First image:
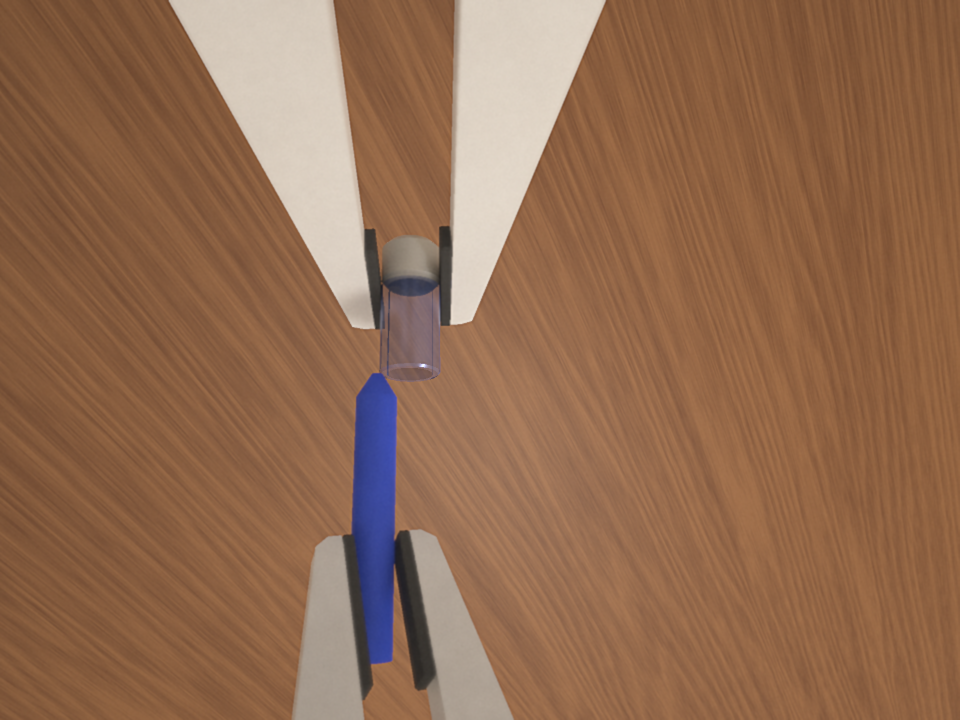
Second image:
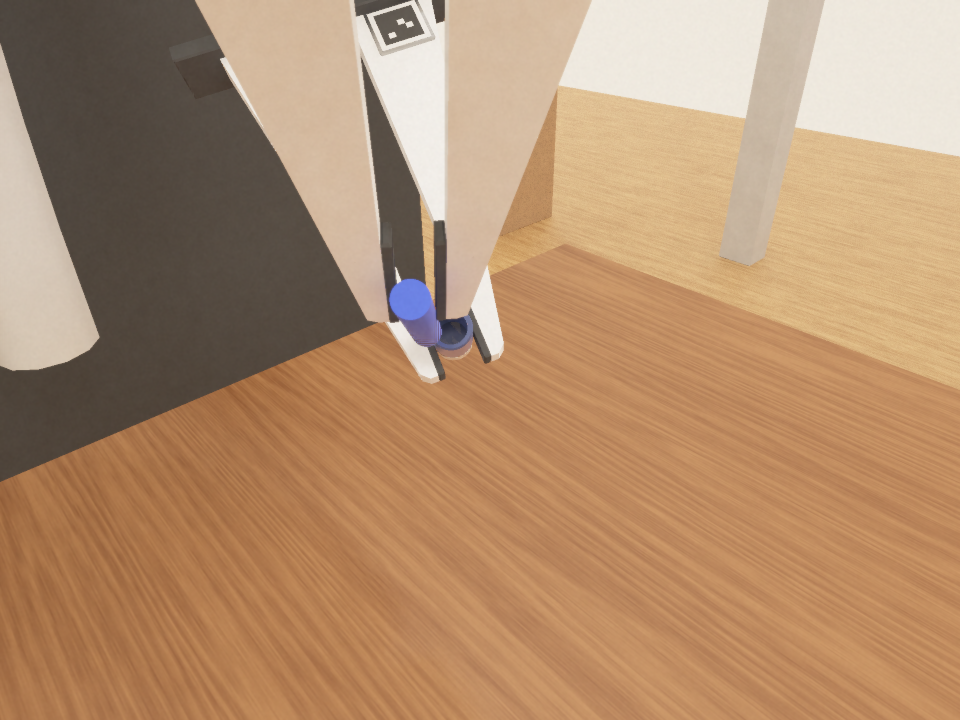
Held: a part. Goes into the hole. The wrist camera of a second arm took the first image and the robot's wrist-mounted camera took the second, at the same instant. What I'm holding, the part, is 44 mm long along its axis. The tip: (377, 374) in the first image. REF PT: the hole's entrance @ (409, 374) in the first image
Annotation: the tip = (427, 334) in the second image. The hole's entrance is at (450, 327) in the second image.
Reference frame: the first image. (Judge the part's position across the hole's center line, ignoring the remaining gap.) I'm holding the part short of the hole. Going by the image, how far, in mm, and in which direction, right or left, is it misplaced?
5.4 mm, left
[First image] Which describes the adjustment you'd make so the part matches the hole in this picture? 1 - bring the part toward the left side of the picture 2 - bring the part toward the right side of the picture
2
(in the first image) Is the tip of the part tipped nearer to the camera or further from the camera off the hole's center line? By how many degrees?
Nearer, 1°
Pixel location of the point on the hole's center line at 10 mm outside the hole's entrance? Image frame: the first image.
(409, 432)
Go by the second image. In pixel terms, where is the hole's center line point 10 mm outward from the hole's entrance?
(449, 320)
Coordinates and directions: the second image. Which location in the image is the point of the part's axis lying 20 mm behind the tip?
(421, 321)
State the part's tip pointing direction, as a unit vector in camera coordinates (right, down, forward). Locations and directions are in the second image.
[-0.02, 0.09, 1.00]
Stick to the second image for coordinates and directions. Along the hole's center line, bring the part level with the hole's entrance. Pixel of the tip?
(427, 334)
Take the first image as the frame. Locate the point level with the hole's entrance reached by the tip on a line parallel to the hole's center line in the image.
(377, 373)
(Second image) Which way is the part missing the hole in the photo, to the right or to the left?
It's missing it to the left.
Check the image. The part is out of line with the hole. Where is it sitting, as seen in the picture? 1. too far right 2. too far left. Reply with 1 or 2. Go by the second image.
2
